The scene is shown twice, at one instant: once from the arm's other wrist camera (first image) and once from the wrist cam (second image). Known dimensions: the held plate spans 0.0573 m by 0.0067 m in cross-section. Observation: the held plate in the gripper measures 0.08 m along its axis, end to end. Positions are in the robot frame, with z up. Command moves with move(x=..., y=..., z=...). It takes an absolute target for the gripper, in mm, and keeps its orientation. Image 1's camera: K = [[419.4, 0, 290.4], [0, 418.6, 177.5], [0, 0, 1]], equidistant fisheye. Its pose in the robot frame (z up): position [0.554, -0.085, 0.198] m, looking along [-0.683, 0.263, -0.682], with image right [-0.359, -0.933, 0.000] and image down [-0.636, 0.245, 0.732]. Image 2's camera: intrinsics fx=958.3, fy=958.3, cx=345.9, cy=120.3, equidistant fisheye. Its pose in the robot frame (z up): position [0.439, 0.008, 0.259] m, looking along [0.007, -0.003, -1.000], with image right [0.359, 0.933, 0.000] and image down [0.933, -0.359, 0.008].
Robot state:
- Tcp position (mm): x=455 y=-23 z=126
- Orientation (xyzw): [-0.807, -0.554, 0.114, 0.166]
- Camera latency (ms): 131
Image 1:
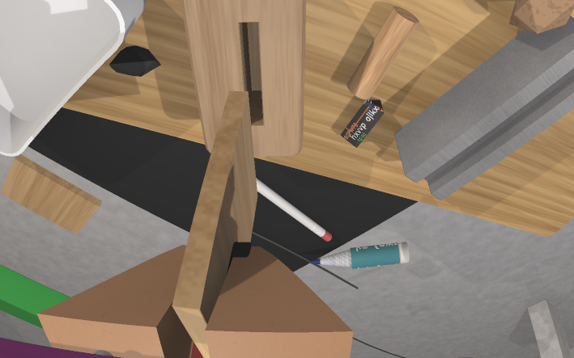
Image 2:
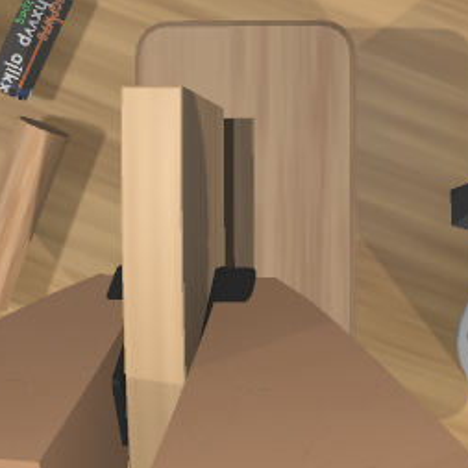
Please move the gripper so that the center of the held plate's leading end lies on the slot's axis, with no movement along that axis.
move(x=458, y=-24, z=126)

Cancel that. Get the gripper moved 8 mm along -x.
move(x=447, y=-23, z=126)
